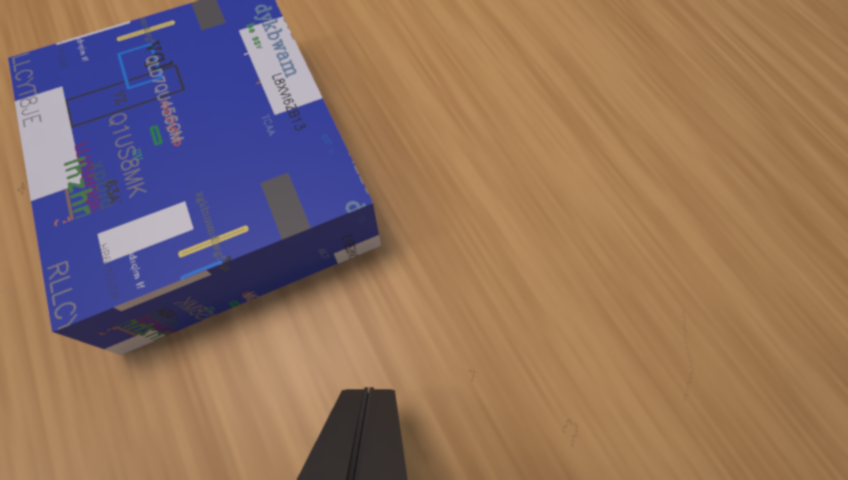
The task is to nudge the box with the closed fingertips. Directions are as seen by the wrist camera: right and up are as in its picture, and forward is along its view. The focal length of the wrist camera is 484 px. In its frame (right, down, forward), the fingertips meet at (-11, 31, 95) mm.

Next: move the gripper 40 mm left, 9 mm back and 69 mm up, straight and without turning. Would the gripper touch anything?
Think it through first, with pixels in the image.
Path of the gripper's tip: (369, 399) to (140, 28)
Height above the table: 14 mm to 50 mm
Nothing is in the way.
Answer: No.
